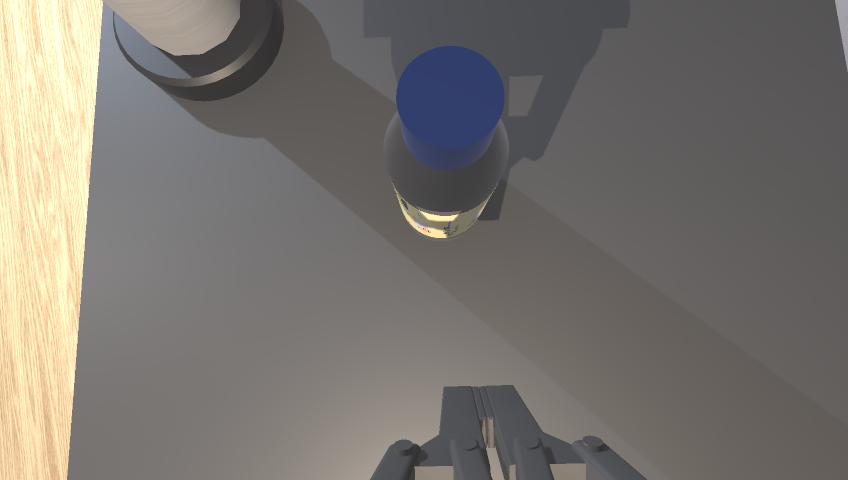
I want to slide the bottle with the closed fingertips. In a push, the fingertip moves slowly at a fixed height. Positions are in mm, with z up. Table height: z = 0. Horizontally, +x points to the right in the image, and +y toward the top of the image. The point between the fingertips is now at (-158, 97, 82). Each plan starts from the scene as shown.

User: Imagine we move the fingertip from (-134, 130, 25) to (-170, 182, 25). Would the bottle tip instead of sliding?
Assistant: No.

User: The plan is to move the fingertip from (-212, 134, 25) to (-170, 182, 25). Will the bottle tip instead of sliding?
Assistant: No.

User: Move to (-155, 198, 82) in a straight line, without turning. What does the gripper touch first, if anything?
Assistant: The bottle

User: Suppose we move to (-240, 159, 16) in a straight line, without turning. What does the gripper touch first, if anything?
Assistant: Nothing

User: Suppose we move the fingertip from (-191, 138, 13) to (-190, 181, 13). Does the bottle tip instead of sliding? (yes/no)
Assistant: no

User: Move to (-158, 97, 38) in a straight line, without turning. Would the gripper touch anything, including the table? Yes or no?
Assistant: No

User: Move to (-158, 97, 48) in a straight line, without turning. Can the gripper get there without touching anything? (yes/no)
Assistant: yes
